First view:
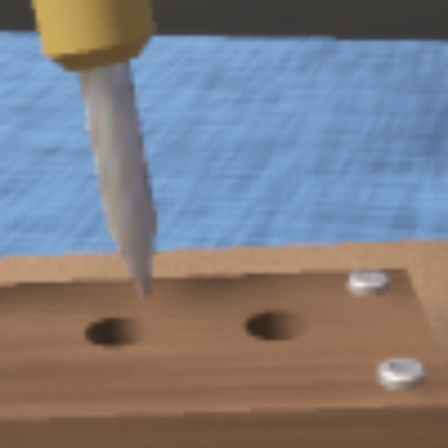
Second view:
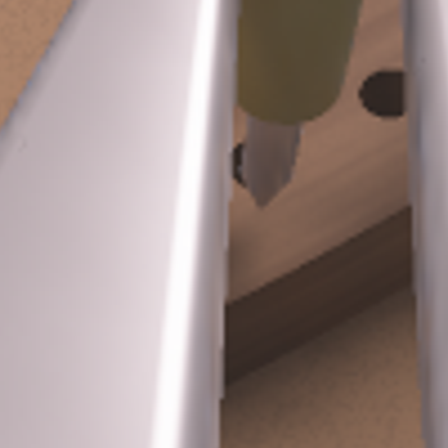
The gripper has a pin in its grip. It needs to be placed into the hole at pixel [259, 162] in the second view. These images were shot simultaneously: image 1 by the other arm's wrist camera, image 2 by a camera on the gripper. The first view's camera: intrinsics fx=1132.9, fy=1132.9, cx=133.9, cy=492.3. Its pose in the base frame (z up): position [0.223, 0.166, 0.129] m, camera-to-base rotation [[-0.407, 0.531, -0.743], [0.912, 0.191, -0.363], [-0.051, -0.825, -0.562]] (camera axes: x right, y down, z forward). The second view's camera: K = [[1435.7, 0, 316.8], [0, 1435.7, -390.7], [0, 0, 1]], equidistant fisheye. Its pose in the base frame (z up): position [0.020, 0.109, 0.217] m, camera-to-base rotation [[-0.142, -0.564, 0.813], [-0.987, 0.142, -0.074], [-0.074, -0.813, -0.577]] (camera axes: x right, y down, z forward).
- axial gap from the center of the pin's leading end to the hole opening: 1.4 mm
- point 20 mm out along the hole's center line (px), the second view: (240, 65)
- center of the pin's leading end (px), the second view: (260, 206)
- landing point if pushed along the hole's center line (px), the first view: (146, 307)
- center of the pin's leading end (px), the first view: (145, 296)
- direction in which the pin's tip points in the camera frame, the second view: [-0.11, 0.78, 0.61]
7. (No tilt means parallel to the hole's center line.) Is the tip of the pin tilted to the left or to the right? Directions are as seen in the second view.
The tip is tilted to the left.
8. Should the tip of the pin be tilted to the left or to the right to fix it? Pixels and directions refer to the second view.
The tip should be tilted to the right.
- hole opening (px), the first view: (117, 331)
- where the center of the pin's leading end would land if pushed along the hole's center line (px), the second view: (261, 212)
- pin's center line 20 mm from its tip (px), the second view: (275, 117)
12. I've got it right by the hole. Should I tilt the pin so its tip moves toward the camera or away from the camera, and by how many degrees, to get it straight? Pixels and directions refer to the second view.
Tip toward the camera, 5°
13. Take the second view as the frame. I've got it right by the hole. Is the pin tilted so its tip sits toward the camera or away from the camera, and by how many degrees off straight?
Tip away from the camera, 5°
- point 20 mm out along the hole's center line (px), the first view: (106, 160)
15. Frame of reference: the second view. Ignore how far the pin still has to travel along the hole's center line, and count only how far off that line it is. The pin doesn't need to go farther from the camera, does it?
Yes, it does.
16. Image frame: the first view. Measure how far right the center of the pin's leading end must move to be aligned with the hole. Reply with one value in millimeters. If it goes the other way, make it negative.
-3.5
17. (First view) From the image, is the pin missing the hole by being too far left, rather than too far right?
No
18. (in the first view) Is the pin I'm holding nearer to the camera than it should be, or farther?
It's farther than it should be.
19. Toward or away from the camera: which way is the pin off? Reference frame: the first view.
Away from the camera
